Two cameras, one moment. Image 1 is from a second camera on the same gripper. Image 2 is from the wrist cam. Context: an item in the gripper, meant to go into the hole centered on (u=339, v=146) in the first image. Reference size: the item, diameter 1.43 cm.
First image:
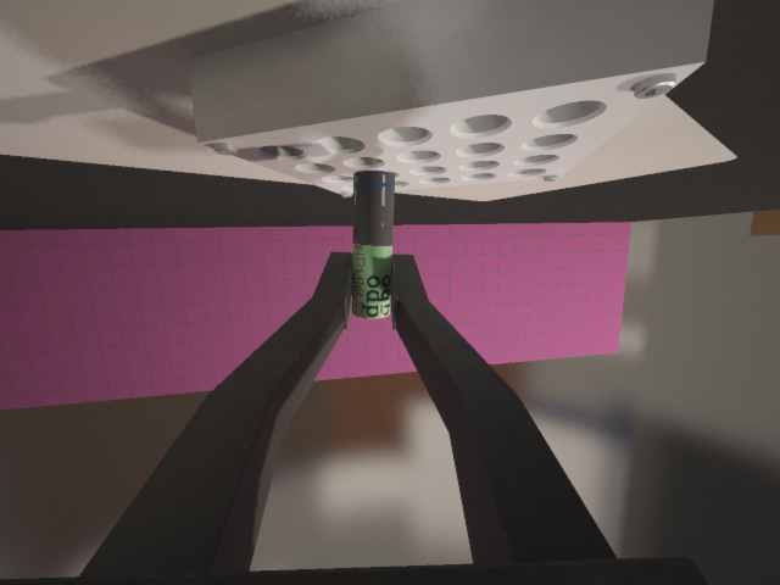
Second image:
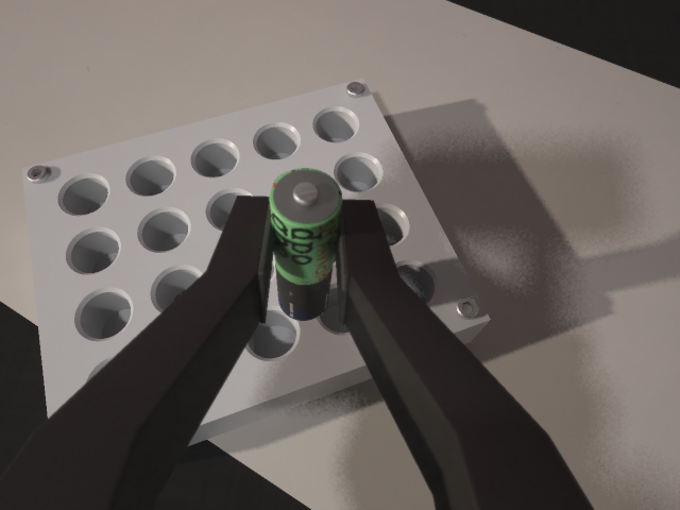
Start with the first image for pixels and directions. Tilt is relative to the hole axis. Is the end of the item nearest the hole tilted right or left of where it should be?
right
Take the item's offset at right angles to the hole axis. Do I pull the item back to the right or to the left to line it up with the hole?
left
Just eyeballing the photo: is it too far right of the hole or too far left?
It's too far right.
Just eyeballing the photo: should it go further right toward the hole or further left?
It should go further left.
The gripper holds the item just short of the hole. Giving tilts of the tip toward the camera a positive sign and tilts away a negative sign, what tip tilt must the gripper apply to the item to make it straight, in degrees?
-2°
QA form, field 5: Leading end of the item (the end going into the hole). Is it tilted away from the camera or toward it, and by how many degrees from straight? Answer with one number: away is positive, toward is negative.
-2°
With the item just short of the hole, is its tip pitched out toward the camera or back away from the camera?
Out toward the camera
